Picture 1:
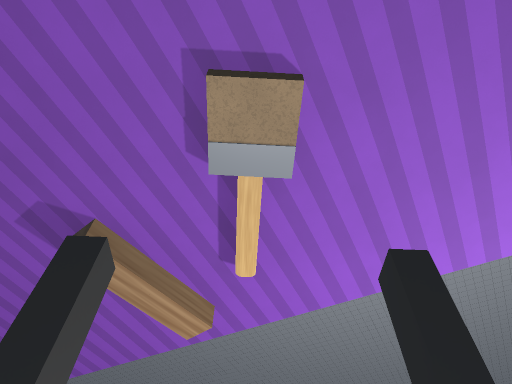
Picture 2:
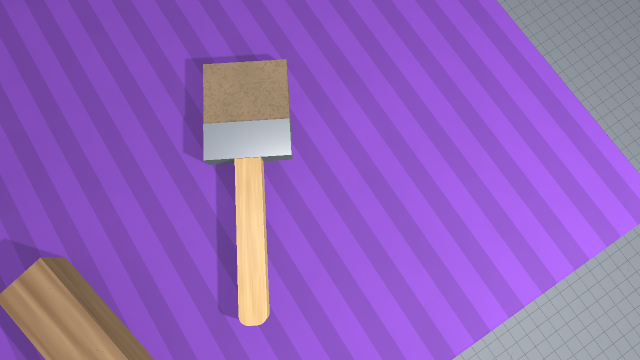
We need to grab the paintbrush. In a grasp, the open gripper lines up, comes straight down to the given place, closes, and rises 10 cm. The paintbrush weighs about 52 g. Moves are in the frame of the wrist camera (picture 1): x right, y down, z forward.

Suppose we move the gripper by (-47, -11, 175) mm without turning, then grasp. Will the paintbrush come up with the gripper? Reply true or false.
false

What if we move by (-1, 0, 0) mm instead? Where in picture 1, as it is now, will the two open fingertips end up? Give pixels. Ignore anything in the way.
(109, 251) and (380, 262)
